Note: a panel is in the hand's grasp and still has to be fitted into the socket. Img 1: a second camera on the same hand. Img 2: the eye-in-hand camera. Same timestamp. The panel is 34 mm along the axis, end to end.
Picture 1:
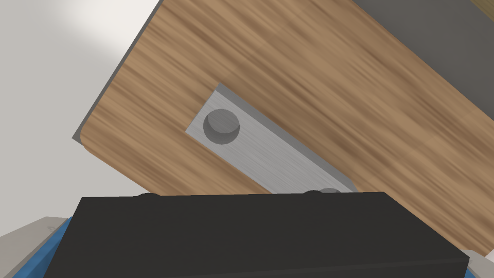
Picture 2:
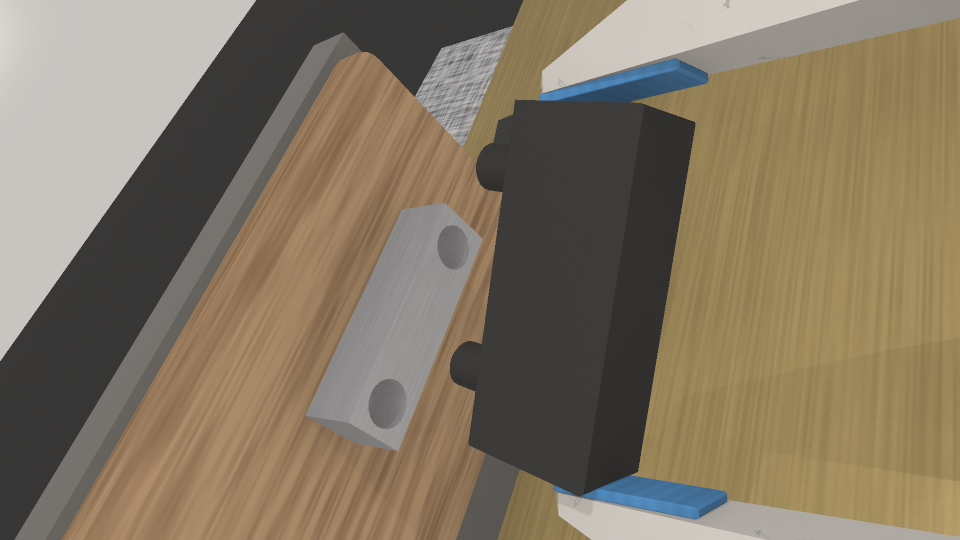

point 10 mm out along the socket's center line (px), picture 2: (457, 321)

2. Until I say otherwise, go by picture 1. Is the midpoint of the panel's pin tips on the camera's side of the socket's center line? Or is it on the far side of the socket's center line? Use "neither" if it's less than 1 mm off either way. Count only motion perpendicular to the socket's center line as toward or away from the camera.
far side

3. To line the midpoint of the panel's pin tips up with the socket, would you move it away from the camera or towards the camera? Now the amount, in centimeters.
towards, 0.22 cm

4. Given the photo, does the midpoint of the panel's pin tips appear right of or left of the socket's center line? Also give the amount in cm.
left, 1.07 cm

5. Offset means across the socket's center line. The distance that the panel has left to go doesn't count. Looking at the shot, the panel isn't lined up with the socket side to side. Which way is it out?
Left

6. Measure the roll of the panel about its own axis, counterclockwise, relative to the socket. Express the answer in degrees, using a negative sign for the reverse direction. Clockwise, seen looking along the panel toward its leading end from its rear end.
32

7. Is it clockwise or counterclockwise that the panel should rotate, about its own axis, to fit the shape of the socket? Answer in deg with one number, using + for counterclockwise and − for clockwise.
-32

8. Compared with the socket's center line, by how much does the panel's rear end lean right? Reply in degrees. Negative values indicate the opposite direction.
13

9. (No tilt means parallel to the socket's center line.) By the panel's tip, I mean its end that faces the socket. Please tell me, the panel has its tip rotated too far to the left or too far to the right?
Too far to the left.
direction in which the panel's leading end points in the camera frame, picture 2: [-0.73, -0.18, 0.66]
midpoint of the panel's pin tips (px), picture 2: (476, 265)
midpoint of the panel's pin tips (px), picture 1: (233, 207)
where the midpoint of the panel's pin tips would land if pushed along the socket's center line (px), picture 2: (408, 270)

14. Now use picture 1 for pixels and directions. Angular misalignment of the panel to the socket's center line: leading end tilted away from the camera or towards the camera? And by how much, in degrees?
towards, 1°

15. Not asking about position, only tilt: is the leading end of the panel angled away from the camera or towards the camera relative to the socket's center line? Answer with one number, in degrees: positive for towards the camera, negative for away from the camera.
1
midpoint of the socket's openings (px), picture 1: (276, 166)
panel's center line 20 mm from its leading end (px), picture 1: (253, 262)
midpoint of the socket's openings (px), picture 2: (422, 321)
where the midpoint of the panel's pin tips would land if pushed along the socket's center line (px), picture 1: (236, 175)

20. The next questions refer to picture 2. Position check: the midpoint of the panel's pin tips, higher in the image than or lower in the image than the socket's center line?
higher

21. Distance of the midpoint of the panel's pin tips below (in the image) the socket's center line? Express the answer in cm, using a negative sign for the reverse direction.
-1.03

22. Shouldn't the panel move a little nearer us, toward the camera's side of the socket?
No

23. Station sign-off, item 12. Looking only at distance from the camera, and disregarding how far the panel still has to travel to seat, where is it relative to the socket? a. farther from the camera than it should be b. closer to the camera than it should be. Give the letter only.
b
